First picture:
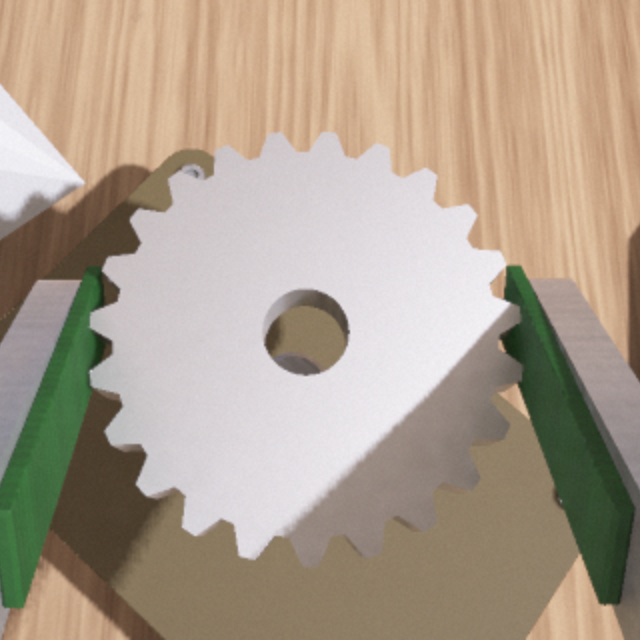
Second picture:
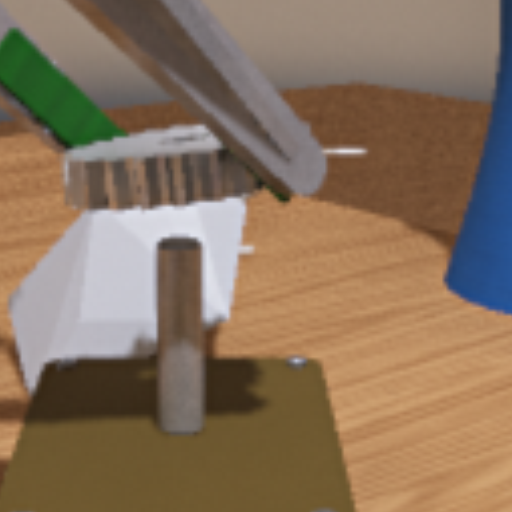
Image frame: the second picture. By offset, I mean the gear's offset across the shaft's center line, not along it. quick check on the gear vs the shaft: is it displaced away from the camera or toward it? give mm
away from the camera, 1.7 mm
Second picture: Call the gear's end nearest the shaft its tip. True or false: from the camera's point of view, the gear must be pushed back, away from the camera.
False
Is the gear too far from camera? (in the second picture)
Yes
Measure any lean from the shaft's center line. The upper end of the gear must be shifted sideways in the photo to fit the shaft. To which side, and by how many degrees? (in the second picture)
Right, 7°
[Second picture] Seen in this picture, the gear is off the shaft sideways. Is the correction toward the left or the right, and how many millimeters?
Toward the left, 1.9 mm
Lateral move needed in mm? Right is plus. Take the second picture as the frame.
-1.9 mm
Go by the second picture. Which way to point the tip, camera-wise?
Away from the camera.
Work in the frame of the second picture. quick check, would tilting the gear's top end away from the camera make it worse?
yes
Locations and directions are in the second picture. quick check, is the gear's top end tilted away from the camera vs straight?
yes
